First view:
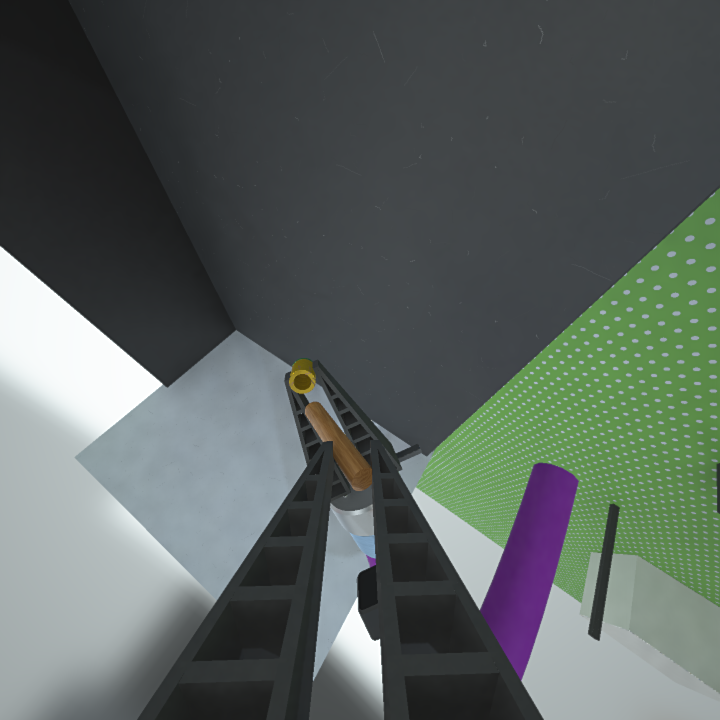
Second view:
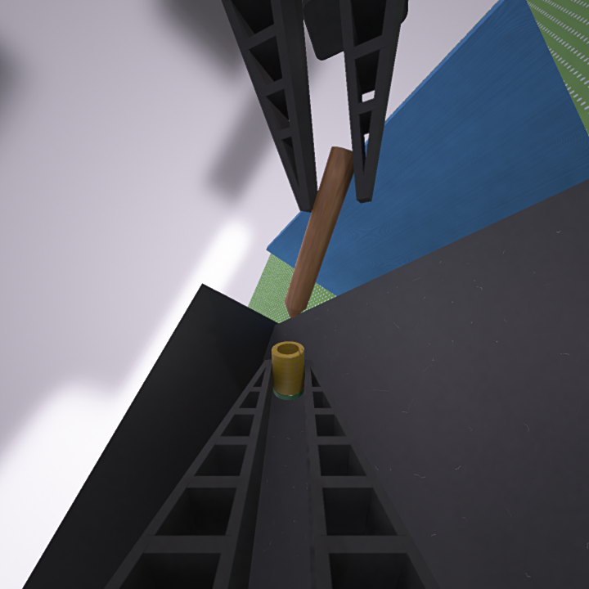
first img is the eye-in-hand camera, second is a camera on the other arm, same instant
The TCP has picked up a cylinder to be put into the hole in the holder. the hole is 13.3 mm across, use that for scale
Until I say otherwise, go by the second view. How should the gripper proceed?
Swing the cylinder's tail end 17 degrees left and 8 degrees farther from the camera, pivoting on its leading end. Shift the cylinder 0.003 m left and 0.009 m farther from the camera. Then slide it straight in.
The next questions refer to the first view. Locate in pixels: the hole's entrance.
(302,382)
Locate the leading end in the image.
(310,405)
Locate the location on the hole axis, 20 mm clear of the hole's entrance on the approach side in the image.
(301,393)
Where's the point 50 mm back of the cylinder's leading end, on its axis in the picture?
(338,444)
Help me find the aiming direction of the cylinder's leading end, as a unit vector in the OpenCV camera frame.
[-0.46, -0.30, 0.84]
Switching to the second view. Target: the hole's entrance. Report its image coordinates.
(287,348)
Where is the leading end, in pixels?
(291,316)
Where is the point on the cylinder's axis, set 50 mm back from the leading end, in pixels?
(321,223)
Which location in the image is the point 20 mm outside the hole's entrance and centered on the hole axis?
(287,317)
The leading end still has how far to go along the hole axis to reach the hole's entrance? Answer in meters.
0.024 m
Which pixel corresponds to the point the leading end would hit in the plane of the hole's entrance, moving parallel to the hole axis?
(292,356)
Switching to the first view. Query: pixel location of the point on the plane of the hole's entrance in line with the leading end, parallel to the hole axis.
(311,390)
